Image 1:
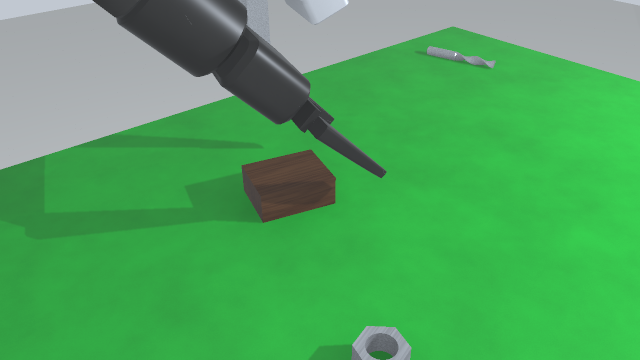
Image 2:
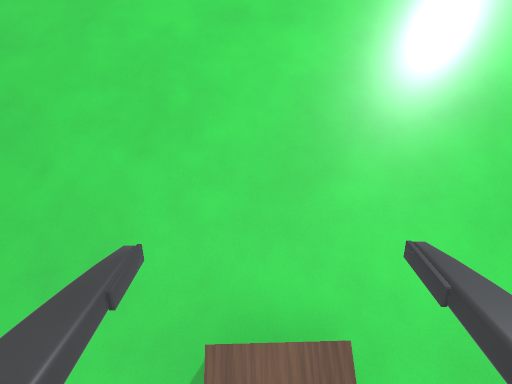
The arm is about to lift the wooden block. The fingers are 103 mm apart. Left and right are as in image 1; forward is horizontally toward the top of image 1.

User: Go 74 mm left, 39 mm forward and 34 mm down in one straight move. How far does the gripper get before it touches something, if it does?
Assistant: About 40 mm
